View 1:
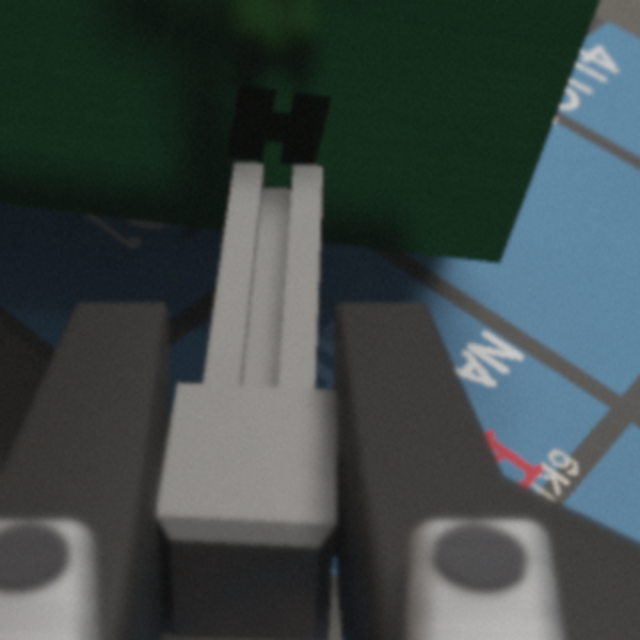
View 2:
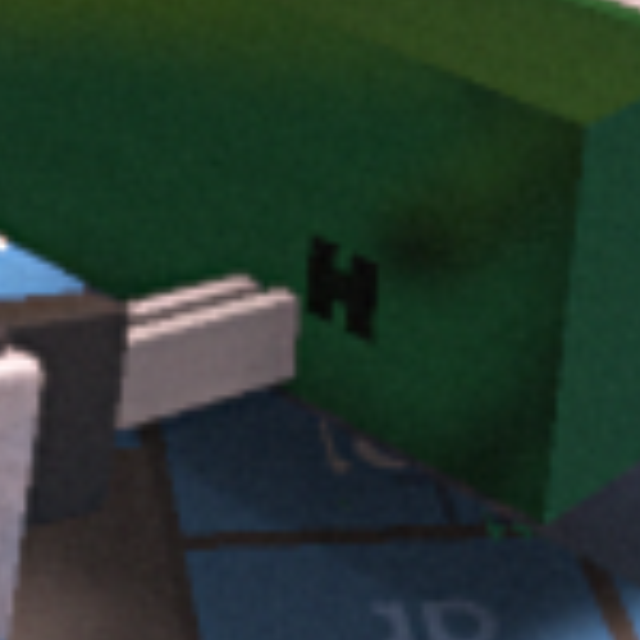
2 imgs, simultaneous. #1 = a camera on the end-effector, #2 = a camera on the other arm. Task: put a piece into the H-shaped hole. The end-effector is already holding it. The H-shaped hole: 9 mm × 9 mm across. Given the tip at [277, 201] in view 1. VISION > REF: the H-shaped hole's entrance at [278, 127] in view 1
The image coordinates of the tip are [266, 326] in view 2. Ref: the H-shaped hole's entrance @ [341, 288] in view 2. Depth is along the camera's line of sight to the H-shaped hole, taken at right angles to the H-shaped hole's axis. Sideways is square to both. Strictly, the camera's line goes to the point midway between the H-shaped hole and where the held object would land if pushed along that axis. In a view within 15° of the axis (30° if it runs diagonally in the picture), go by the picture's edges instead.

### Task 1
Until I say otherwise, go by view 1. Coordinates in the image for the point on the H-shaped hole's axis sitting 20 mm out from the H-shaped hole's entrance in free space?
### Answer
[278, 269]
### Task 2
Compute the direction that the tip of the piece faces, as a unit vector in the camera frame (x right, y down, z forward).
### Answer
[0.06, -0.54, 0.84]
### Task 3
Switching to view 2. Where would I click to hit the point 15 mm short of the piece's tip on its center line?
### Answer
[150, 358]
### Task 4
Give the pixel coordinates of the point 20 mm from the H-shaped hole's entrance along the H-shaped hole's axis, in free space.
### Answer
[202, 358]
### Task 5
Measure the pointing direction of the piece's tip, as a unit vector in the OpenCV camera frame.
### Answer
[0.72, -0.09, 0.69]
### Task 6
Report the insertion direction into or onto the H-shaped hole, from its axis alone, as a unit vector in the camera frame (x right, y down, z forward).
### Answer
[0.68, -0.23, 0.69]
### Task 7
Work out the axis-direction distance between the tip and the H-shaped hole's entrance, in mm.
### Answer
11.0 mm
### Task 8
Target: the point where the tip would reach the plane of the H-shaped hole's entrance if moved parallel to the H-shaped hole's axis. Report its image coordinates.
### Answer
[341, 288]
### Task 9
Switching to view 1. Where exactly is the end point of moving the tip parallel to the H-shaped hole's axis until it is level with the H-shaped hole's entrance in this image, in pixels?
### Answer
[277, 127]
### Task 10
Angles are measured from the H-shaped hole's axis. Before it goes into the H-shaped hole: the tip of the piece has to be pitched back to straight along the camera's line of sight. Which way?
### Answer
Toward the lens
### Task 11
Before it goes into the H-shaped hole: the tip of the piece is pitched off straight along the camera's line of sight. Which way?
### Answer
Away from the lens
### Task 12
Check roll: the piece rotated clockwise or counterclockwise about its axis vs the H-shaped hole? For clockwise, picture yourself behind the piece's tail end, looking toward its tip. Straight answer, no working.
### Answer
Counterclockwise
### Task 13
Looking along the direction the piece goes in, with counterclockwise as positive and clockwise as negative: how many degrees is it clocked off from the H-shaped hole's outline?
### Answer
9°
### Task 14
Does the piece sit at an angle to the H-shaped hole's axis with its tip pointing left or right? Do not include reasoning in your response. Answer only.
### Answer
Right
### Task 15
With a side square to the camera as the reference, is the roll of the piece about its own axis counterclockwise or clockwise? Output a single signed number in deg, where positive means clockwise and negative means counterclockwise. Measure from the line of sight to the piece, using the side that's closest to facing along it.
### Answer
-3
